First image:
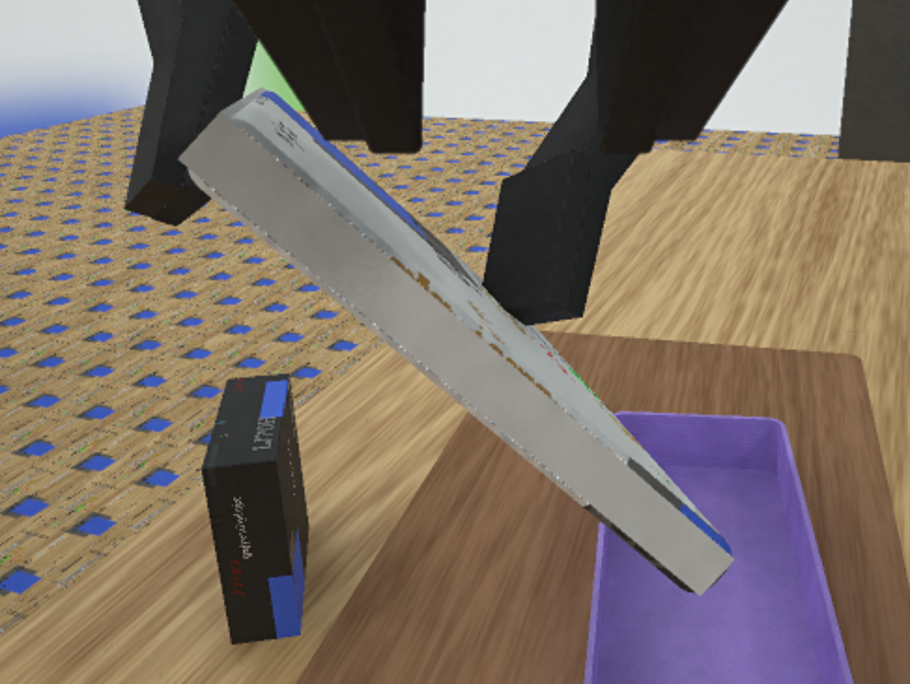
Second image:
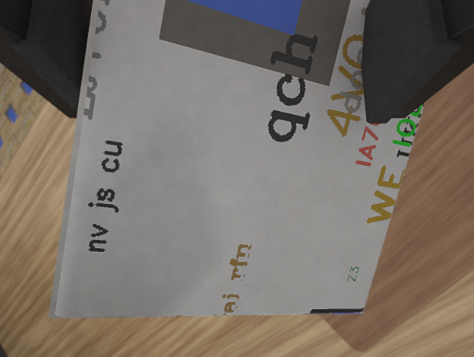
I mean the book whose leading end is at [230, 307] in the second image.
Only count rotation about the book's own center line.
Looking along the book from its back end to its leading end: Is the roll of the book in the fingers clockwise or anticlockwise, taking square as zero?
anticlockwise
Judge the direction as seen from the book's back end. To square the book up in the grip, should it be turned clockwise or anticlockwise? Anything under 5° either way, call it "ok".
clockwise
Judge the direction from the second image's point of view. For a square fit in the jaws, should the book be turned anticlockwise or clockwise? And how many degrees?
21.4° clockwise
